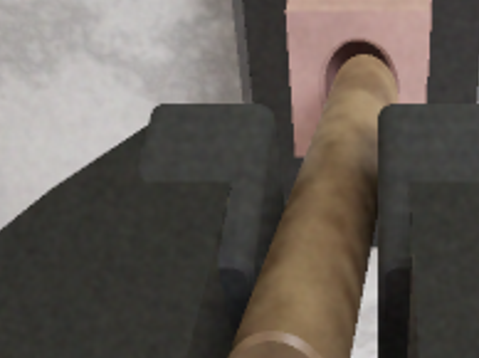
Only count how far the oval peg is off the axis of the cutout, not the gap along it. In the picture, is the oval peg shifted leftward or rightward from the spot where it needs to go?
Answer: It's shifted rightward.
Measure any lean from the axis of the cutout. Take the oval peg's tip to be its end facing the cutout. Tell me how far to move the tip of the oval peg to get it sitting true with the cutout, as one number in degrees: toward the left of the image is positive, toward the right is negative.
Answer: 6°
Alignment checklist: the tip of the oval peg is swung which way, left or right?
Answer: right
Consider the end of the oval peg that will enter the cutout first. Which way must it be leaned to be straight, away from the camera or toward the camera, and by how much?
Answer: Toward the camera, 7°
